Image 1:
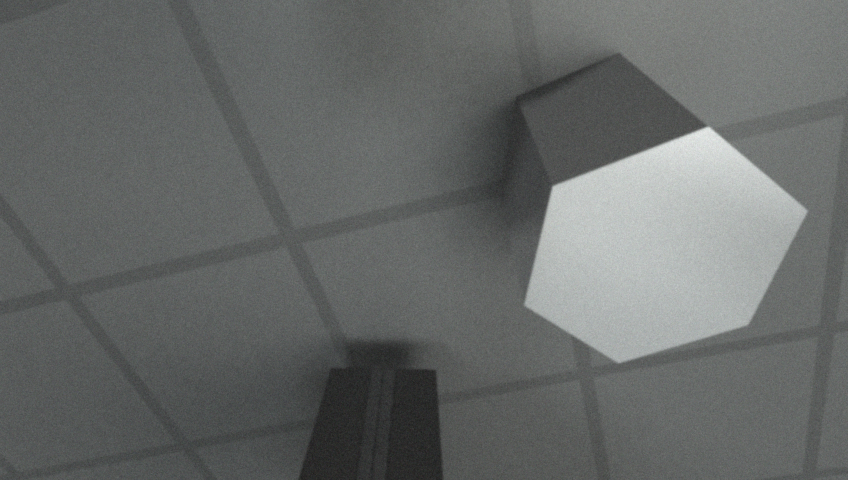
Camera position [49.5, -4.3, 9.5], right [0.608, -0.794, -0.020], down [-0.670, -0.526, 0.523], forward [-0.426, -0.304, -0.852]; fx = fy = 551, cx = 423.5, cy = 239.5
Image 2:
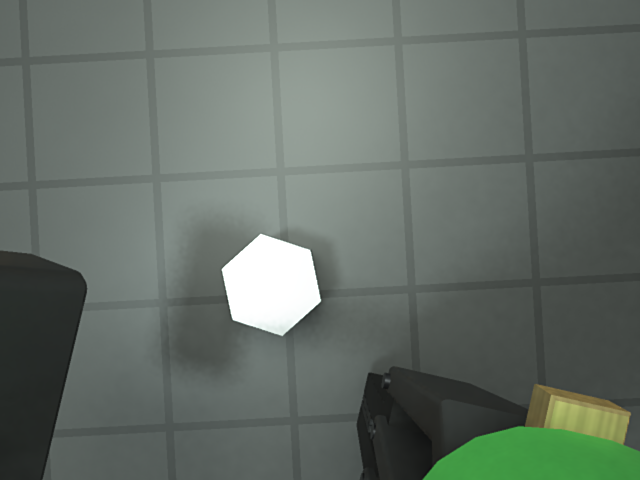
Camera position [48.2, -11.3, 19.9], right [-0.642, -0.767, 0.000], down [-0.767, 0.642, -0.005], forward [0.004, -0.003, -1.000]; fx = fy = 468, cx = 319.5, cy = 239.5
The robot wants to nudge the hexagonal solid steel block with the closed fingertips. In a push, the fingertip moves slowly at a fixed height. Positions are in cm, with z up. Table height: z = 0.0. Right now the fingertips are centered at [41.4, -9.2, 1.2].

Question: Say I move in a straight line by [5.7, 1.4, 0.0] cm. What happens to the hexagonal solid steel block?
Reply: It slides, and turns clockwise by about 40° (seen from above).
